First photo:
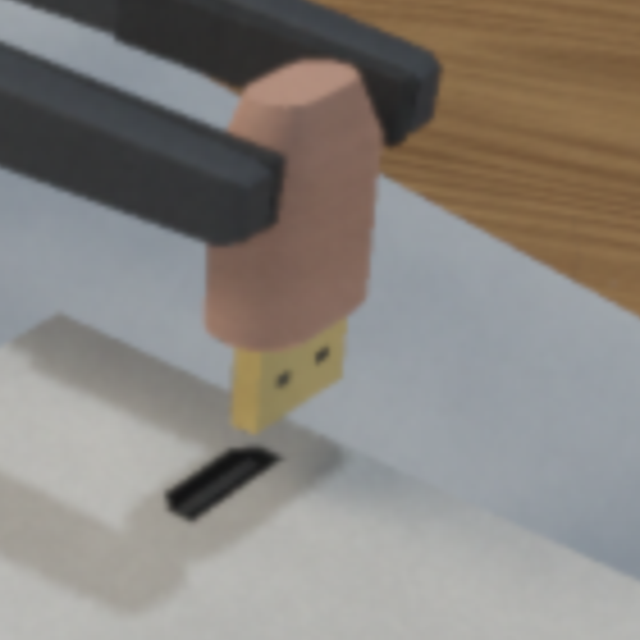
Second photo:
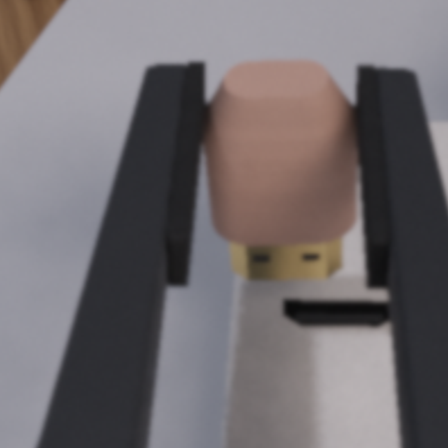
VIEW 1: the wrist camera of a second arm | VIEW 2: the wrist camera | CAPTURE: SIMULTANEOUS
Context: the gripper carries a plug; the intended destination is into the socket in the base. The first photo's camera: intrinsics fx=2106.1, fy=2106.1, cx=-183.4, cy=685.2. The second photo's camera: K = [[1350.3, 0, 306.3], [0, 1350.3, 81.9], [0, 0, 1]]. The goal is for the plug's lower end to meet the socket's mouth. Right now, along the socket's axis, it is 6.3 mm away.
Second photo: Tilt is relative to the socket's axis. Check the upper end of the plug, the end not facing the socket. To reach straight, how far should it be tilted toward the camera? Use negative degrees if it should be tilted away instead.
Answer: -5.3°

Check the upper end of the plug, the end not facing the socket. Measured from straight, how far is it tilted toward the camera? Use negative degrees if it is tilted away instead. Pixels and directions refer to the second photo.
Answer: 5.3°

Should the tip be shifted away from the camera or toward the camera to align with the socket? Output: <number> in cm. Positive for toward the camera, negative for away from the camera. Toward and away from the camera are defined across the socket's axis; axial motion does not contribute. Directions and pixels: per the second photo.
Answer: +0.1

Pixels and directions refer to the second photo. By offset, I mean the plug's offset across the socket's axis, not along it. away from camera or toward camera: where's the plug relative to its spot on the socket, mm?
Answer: away from camera, 1 mm

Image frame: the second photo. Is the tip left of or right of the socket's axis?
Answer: Left

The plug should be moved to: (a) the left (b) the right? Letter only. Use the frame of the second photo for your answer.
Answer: b
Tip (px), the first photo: (279, 401)
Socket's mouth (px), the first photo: (218, 479)
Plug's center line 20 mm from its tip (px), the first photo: (293, 201)
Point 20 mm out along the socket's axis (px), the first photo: (239, 296)
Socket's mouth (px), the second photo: (339, 313)
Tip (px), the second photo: (287, 267)
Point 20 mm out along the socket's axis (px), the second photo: (343, 190)
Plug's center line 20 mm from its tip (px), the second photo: (280, 150)
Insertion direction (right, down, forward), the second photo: [-0.01, 0.83, 0.56]
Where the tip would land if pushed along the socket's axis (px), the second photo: (287, 304)
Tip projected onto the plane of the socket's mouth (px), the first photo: (272, 456)

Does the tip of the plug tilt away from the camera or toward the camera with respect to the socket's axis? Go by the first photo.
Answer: Toward

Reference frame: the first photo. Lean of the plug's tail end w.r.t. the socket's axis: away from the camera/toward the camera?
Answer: Away
